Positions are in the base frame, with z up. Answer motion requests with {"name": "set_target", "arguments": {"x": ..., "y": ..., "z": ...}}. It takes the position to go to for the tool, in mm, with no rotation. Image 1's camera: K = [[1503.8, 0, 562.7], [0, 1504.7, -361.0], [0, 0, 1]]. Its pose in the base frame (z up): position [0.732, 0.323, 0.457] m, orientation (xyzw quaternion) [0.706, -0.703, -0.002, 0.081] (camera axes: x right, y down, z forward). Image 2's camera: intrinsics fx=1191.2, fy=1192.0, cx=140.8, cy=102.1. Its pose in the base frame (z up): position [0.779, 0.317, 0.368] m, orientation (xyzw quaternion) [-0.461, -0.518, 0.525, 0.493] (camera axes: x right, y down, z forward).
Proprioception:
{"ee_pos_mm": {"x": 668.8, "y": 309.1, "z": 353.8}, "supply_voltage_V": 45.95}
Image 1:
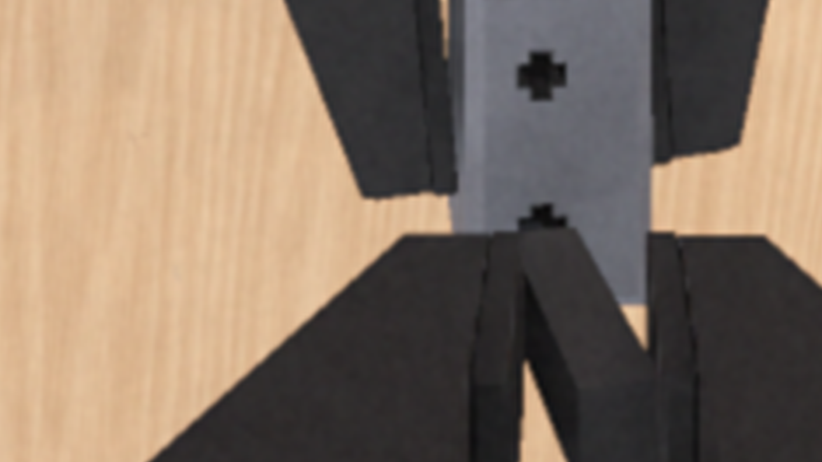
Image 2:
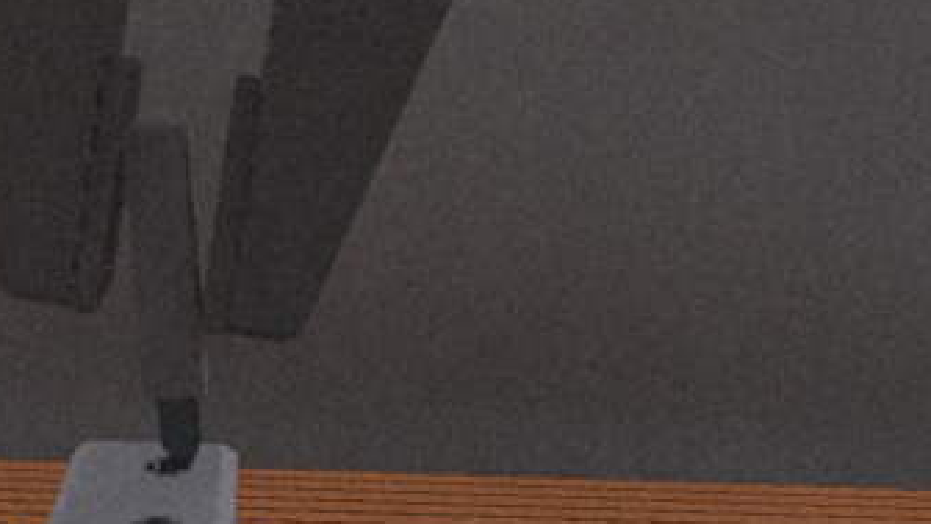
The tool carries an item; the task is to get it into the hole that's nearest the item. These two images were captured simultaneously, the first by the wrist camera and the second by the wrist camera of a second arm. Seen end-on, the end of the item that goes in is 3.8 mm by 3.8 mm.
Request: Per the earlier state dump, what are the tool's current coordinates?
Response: {"x": 668.8, "y": 309.1, "z": 353.8}
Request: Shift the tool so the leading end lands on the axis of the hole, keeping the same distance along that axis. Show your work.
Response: Now at {"x": 668.8, "y": 309.1, "z": 353.8}
Move by {"x": 0.3, "y": -1.5, "z": -0.1}
x: 668.8 + 0.3 = 669.1
y: 309.1 - 1.5 = 307.6
z: 353.8 - 0.1 = 353.7
Final answer: {"name": "set_target", "arguments": {"x": 669.1, "y": 307.6, "z": 353.7}}
